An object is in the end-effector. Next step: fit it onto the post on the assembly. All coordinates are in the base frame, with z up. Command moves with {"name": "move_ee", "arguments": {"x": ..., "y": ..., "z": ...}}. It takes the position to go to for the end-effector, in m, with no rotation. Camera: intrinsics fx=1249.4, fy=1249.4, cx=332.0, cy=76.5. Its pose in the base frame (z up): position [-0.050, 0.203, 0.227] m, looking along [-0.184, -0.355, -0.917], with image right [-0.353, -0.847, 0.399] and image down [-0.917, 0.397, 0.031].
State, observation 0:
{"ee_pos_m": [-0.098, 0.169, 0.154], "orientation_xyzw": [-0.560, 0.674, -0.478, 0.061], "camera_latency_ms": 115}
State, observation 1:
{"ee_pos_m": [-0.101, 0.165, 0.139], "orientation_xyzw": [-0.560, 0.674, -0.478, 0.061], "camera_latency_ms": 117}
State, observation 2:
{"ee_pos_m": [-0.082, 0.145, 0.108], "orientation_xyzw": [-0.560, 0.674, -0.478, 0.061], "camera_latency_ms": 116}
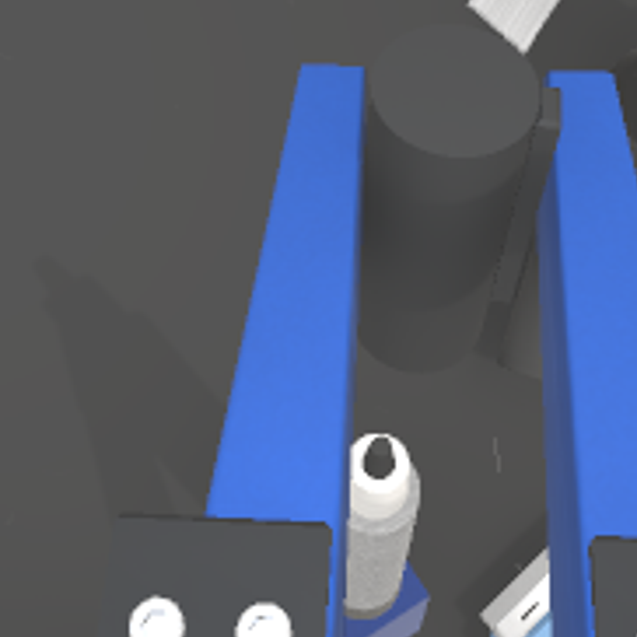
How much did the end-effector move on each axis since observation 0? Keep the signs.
[0.016, -0.024, -0.046]

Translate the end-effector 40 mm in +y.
{"name": "move_ee", "arguments": {"x": -0.082, "y": 0.185, "z": 0.108}}
